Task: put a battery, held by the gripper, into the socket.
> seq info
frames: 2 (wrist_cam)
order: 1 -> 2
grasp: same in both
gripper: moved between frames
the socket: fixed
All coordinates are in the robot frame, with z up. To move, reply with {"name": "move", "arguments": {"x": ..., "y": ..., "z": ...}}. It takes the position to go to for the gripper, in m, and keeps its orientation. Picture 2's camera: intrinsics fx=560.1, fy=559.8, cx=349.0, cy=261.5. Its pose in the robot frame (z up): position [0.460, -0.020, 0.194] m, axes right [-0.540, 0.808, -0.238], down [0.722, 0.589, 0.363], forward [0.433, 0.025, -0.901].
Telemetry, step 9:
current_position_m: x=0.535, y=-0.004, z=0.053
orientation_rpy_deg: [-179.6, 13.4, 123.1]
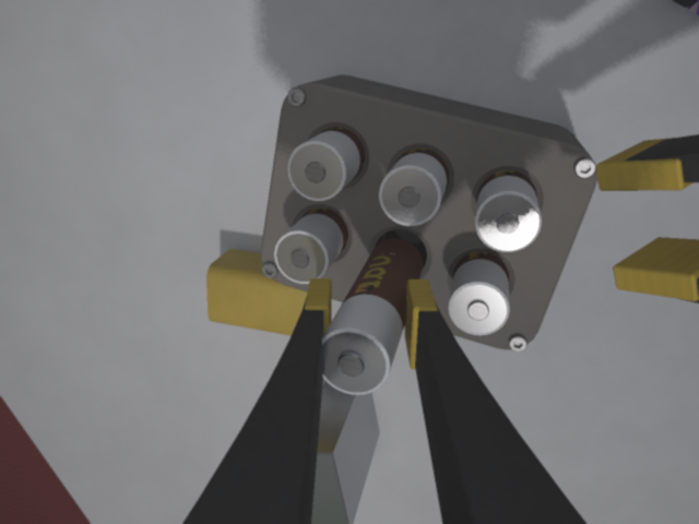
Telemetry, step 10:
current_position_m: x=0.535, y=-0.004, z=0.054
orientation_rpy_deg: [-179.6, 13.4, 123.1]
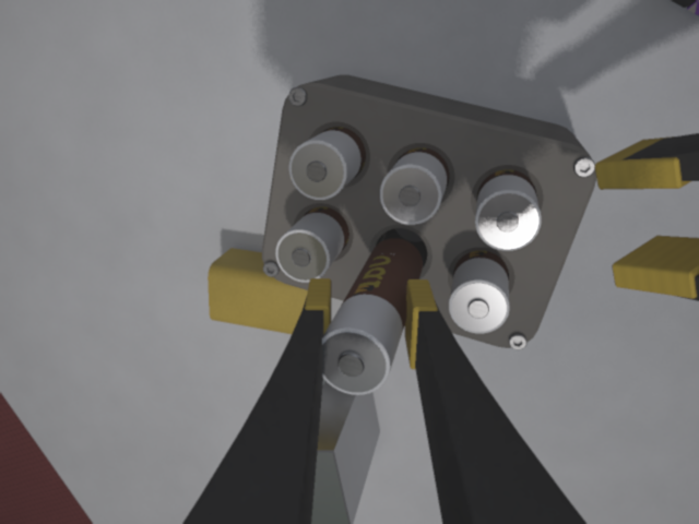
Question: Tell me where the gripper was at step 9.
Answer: x=0.535, y=-0.004, z=0.053
